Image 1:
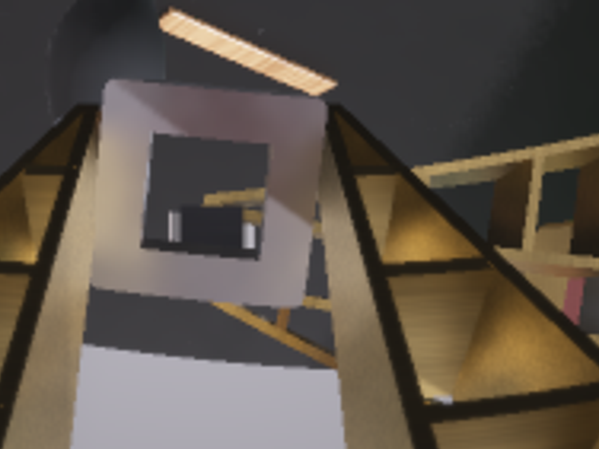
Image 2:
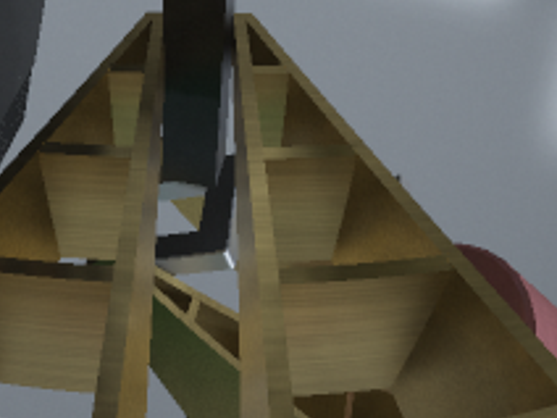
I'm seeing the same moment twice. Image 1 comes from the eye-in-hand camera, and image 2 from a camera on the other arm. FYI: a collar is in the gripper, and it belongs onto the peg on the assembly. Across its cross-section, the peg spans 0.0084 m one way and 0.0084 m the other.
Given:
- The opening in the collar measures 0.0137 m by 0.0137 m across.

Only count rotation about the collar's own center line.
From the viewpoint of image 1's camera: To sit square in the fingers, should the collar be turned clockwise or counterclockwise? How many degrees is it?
6° counterclockwise
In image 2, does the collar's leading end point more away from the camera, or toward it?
toward
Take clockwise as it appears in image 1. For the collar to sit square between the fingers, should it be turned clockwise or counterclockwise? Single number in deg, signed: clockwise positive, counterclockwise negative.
-6
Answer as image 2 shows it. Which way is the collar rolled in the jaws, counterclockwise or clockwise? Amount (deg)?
6° counterclockwise
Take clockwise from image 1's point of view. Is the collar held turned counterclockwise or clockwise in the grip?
clockwise
